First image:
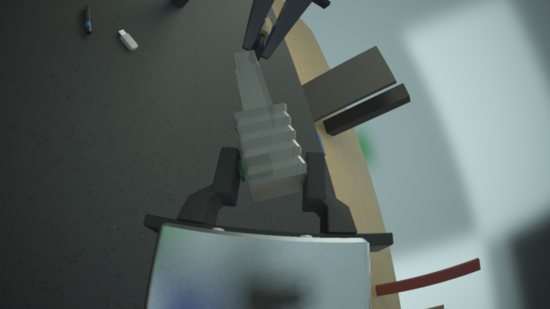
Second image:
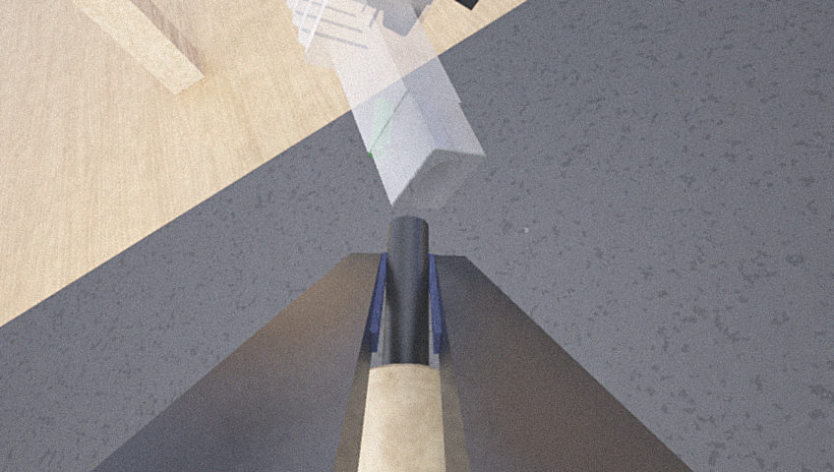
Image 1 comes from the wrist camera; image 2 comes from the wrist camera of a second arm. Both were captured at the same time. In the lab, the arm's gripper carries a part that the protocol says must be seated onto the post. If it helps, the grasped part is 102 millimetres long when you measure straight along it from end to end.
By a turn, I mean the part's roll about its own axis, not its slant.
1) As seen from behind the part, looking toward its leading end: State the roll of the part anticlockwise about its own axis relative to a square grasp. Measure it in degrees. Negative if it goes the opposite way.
-2
